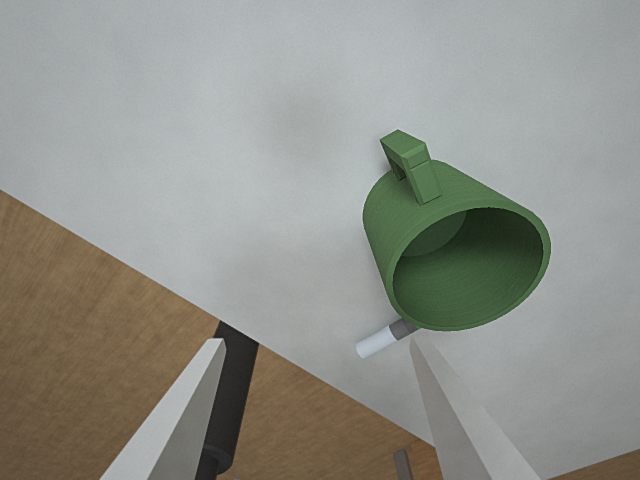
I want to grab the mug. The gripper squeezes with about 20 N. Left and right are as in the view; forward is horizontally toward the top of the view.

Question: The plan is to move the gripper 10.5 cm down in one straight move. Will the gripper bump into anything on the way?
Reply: Yes.

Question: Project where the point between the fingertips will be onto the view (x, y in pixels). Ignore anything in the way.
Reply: (317, 225)

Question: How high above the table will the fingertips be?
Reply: 1.4 cm
